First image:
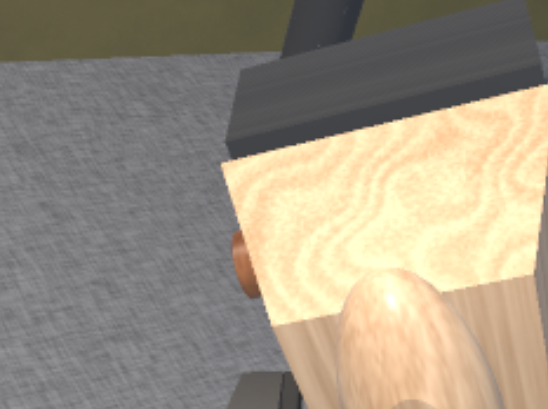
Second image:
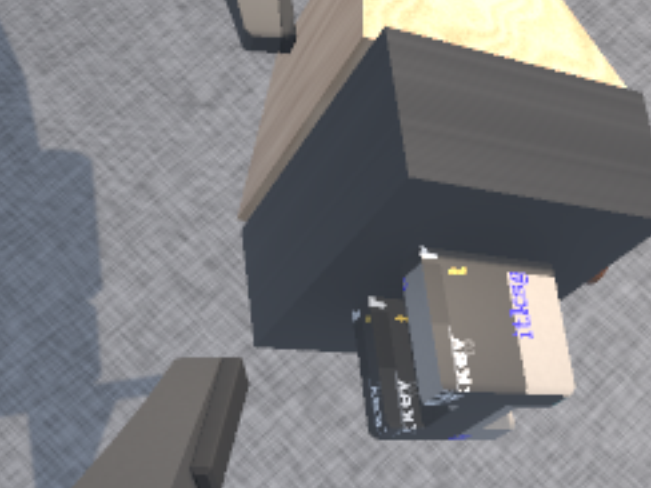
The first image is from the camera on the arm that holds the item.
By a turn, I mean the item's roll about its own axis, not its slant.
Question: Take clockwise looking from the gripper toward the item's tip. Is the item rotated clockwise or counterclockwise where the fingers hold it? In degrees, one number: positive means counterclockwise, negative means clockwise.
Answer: +14
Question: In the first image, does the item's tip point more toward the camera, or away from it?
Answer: Away
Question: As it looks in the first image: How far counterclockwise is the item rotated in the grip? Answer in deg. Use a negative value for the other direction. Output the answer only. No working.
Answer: +14
